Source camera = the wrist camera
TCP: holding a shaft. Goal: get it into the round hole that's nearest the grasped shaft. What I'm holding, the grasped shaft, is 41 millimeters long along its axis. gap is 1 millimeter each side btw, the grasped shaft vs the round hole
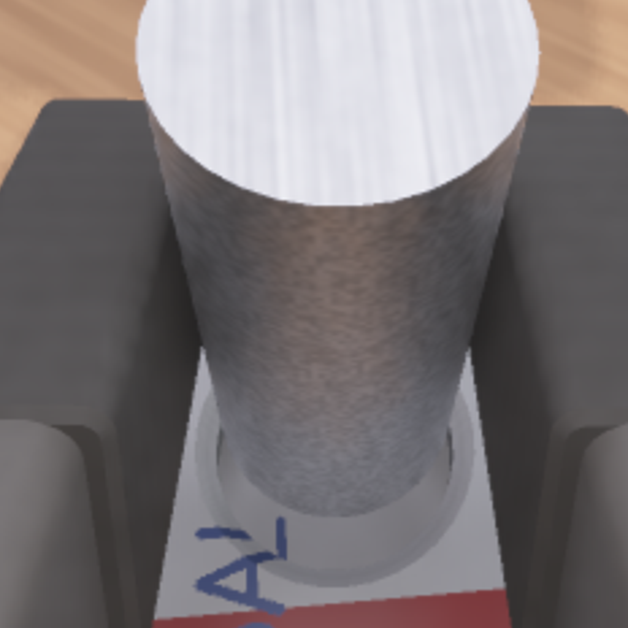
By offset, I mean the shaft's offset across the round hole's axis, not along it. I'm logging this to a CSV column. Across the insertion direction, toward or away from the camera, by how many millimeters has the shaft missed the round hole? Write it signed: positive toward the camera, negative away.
-1
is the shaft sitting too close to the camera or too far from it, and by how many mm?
too far from the camera, 1 mm
